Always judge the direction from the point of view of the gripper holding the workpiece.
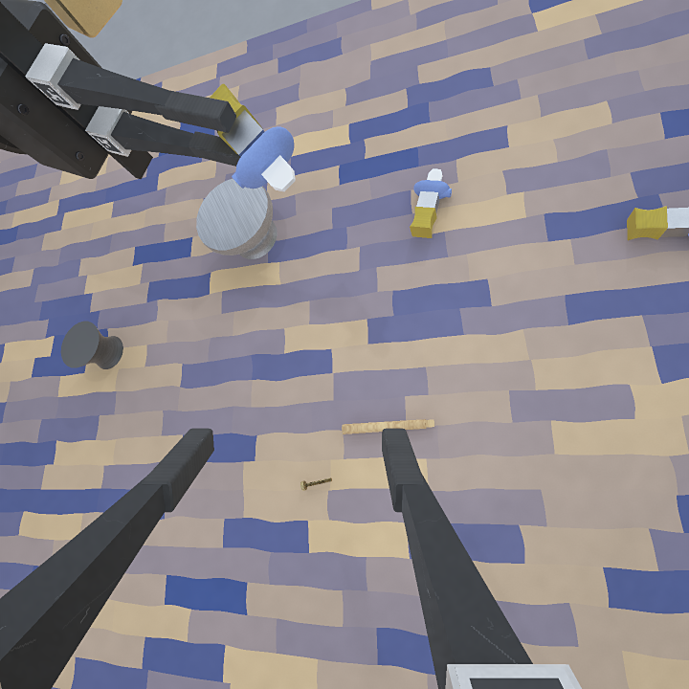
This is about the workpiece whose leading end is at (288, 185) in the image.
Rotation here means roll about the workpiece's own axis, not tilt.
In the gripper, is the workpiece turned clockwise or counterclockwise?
clockwise
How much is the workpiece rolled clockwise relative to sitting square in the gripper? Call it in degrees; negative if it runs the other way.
8
